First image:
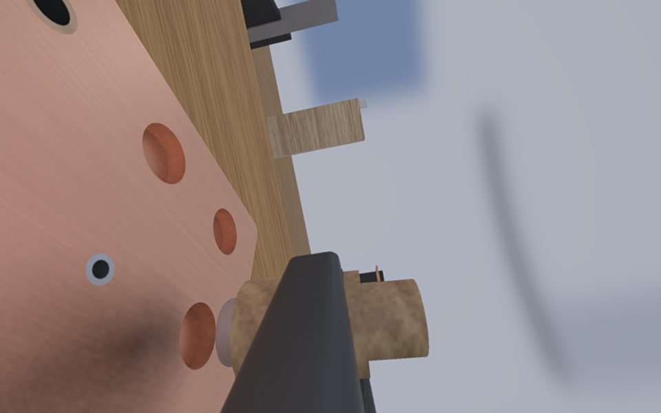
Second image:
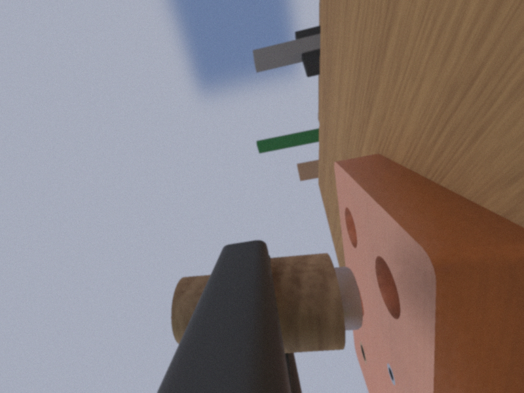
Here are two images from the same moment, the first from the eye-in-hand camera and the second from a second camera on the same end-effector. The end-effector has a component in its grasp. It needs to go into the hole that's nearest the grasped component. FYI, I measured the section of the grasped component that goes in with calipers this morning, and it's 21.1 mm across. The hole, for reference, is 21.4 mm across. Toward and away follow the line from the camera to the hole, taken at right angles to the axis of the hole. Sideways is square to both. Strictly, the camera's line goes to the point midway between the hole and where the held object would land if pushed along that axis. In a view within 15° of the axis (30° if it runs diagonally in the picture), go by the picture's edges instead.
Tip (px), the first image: (229, 331)
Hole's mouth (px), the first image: (199, 334)
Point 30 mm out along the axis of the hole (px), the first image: (282, 323)
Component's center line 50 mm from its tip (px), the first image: (378, 319)
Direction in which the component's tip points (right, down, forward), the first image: [-0.99, 0.11, 0.07]
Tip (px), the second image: (353, 296)
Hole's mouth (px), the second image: (386, 286)
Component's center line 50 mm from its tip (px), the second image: (217, 306)
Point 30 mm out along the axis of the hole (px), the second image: (302, 297)
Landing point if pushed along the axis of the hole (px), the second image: (387, 292)
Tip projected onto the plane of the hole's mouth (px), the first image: (196, 335)
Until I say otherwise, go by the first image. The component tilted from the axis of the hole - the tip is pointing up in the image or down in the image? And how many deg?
Up, 3°
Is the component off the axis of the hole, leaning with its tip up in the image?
Yes
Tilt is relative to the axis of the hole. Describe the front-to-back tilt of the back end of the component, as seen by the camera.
Leaning away from the camera
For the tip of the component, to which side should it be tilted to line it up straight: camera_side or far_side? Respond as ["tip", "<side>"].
["tip", "far_side"]
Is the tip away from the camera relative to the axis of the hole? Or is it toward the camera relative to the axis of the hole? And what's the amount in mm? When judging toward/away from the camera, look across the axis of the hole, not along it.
Toward, 2 mm
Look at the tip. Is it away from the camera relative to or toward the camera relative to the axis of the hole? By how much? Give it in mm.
Toward, 2 mm
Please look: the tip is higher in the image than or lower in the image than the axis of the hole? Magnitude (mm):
0 mm
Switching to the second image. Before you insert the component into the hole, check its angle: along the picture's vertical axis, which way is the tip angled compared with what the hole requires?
Down
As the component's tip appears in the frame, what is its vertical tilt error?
Tip tilted down
